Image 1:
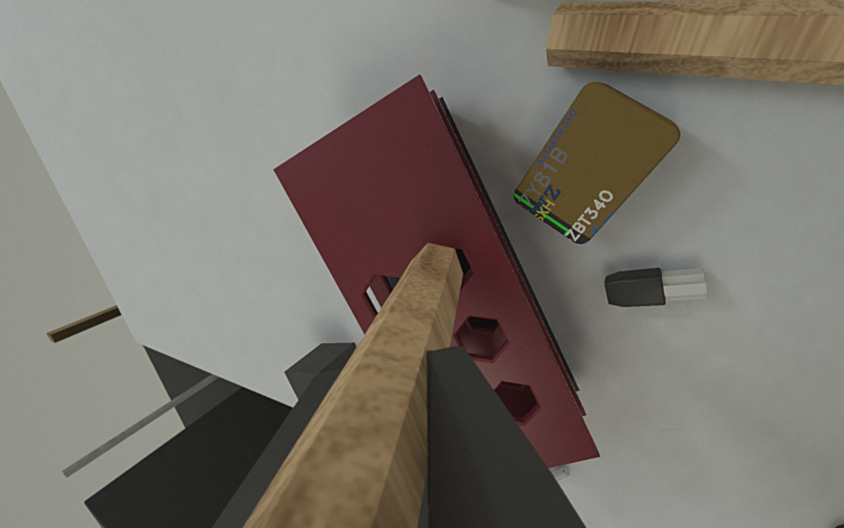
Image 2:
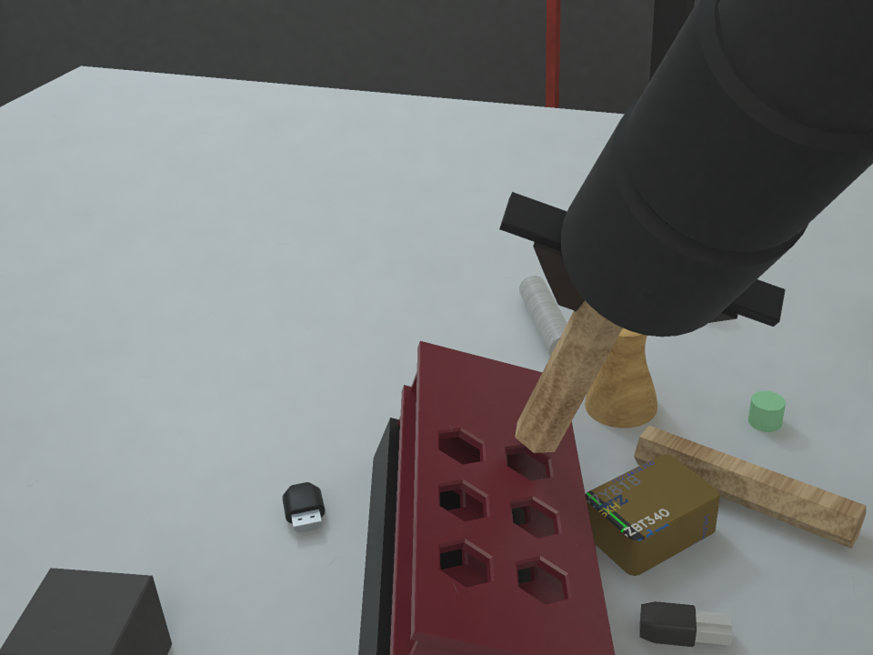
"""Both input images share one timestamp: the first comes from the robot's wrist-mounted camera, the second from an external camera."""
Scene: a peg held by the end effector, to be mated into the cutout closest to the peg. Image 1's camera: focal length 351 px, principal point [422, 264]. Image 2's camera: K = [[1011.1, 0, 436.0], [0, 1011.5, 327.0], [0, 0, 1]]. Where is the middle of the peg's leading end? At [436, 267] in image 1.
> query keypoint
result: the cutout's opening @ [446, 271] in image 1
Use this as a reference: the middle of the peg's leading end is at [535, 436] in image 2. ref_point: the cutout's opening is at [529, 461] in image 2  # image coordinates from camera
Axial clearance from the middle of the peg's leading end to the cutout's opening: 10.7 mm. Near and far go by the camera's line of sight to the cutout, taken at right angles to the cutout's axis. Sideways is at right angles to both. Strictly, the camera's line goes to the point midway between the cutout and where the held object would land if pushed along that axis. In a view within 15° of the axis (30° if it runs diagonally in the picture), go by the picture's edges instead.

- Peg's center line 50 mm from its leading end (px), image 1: [412, 328]
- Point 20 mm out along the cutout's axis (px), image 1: [438, 285]
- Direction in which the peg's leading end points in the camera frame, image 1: [0.17, -0.33, 0.93]
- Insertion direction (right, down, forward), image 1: [0.22, -0.26, 0.94]
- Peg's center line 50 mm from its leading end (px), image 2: [579, 354]
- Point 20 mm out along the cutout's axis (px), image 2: [544, 428]
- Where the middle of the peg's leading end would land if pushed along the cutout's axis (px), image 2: [527, 454]
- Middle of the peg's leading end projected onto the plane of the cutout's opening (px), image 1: [441, 260]
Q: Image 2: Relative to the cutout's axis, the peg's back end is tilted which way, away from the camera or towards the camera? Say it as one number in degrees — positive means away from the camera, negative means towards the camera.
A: -4
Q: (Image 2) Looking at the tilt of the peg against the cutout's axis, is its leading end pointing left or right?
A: Left
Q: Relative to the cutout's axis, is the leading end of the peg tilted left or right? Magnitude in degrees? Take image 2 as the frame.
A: Left, 2 degrees
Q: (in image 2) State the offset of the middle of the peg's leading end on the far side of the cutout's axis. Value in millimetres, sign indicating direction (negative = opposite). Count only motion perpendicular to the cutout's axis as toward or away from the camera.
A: 4.7
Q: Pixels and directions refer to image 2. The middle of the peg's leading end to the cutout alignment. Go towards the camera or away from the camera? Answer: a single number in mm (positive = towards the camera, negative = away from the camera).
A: 4.7
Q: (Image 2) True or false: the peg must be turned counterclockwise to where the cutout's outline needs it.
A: True
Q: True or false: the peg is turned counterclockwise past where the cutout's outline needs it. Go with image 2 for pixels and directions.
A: False
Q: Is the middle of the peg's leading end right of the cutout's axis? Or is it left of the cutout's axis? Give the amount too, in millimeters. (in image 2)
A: Left, 2.0 mm
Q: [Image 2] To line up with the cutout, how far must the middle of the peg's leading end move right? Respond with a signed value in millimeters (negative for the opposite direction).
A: 2.0
